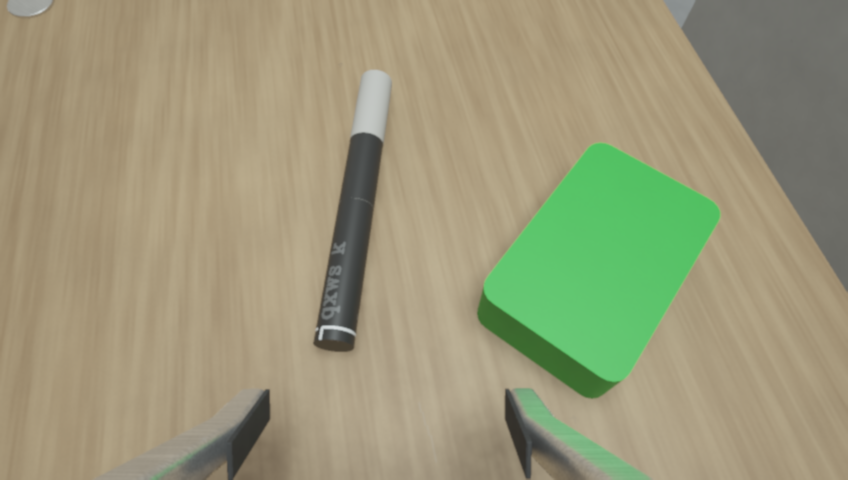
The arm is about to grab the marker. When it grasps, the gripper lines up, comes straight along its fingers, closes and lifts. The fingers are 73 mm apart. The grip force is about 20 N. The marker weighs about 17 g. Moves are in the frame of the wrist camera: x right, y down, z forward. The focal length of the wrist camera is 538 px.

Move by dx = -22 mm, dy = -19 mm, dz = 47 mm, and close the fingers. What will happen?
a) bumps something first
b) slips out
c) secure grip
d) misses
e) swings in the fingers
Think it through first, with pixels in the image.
Open fingertips: (248, 320) and (431, 320)
Their height above the table: 8 mm
Way in: clear.
The fingers overlap it by 13 mm from their tips.
Width at the pads: 16 mm
Once gripped, the pads press on it about 5° from head-on.
Weight: about 17 g
Center of mass: (358, 195)
The pads can hold that.
Answer: c
